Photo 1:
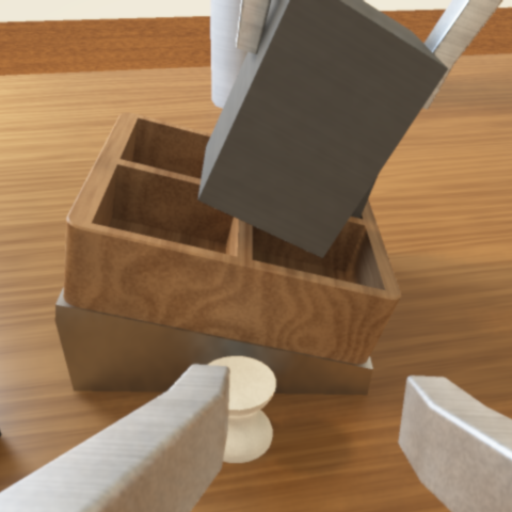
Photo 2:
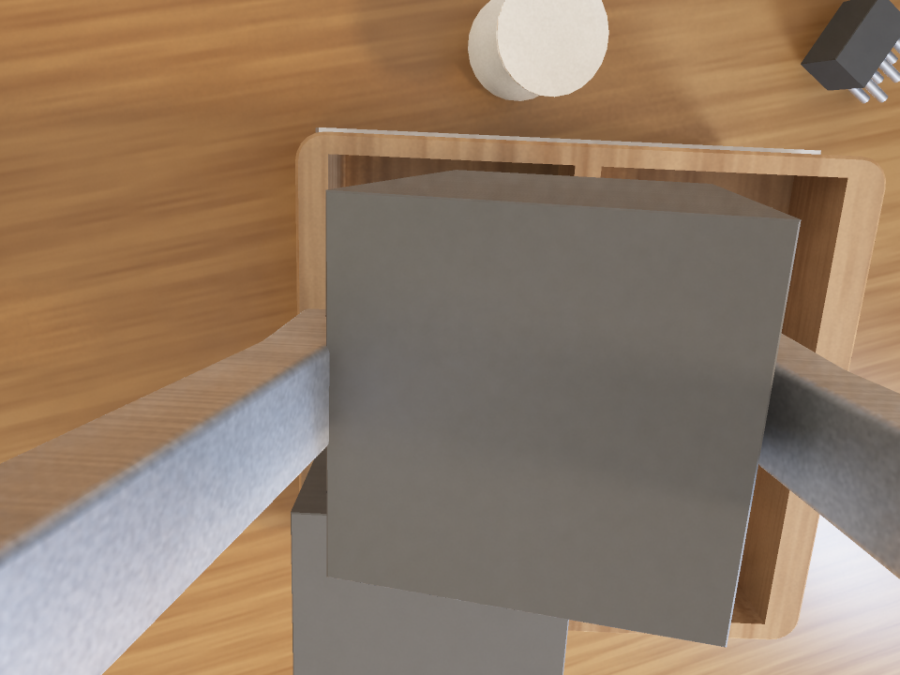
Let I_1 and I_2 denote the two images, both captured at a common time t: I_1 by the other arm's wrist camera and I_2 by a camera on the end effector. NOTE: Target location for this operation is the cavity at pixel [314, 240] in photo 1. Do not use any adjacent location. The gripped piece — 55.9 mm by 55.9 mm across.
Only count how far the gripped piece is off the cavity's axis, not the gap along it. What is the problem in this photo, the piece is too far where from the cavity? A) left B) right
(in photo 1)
A

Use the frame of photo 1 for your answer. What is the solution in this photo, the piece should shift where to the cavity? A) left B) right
B

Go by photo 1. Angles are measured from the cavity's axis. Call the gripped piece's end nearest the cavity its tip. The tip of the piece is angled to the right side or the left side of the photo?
It is angled to the left side.

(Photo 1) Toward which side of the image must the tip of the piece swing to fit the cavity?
Right

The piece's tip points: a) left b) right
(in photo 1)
a

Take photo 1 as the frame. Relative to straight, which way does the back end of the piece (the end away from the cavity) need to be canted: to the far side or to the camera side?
Camera side

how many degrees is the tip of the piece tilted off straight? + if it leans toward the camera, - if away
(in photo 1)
+3°

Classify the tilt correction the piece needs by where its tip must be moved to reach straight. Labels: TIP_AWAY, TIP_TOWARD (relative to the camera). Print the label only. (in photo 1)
TIP_AWAY
